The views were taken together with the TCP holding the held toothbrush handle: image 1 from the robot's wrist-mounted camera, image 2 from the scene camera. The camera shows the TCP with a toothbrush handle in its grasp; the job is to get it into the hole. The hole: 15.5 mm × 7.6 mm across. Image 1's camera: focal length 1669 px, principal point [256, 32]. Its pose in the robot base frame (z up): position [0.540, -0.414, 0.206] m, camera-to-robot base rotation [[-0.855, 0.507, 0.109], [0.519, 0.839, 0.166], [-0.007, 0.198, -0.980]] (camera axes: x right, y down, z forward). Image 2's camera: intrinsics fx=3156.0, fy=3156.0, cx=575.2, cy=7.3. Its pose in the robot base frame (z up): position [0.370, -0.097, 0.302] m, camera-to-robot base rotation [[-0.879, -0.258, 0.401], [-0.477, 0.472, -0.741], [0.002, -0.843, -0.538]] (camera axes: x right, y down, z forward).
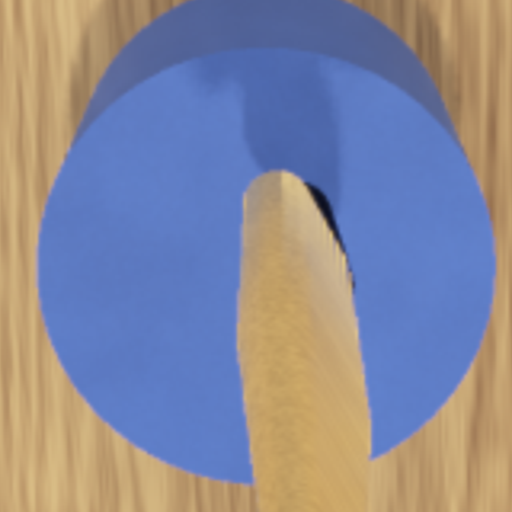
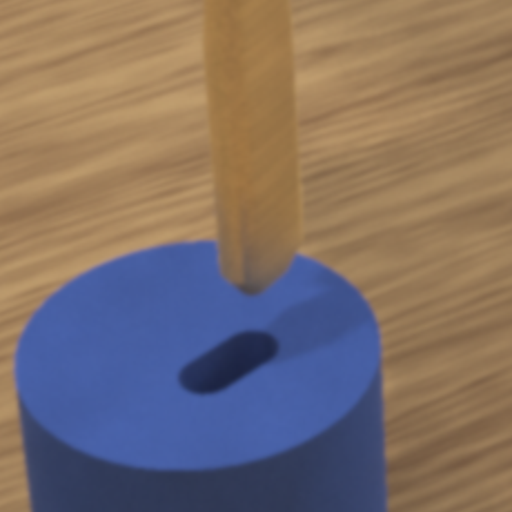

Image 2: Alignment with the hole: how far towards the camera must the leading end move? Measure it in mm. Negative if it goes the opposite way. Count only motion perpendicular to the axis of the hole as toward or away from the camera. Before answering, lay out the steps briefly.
Image 2: leading end at [263, 277], hole at [229, 362]
Image 1: leading end at [295, 224], hole at [307, 250]
Let g be the gap along the axis, d the offset away from image 2's camera, and s the offset to the right in image 2
s ≈ 5.3 mm
In image 2 it looks 10.7 mm out along the axis: 0.78 g + 0.63 d = 10.7
In image 1 it looks -1.0 mm across the axis (right is positive): -0.89 d + 0.45 s = -1.0
Solving: g = 10.6 mm, d = 3.8 mm
So: 3.8

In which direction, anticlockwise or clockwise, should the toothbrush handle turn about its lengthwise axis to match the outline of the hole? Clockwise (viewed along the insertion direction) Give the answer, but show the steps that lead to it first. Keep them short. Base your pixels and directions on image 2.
Across its leading end, its midline runs from [251, 272] to [275, 281]
Matched to the hole, that would run from [253, 271] to [273, 283]
So it's rolled about 11° anticlockwise
So: Clockwise

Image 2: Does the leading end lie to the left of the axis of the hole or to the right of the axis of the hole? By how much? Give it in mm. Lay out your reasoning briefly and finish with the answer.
Leading end at [263, 277], hole at [229, 362]
Gap along the axis ≈ 10.7 mm
Pushed straight in, it lands at [267, 341]
Its miss has a component of 39.8 px to the right
Scale that way ≈ 7.58 px/mm
Offset = 39.8 / 7.58 = 5.3 mm
So: 5.3 mm right

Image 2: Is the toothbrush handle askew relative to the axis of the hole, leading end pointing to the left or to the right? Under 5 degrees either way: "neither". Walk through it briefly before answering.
Leading end at [263, 277]
30 mm back along its center line: [251, 88]
If it were straight, that would be at [251, 88]
The difference has a component of 0.0 px to the left
At about 7.95 px/mm, that's 0.0 / 7.95 = 0.0 mm
Its rear end leans asin(0.0 / 30) = 0° that way
So: neither
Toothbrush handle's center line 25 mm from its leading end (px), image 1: [300, 317]
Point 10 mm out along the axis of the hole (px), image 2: [224, 302]
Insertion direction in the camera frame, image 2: [0.00, 0.84, 0.54]
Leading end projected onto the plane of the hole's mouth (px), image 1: [294, 192]

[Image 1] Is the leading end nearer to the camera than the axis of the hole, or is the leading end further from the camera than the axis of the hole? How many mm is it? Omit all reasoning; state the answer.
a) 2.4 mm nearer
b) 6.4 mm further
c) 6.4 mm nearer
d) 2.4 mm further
c
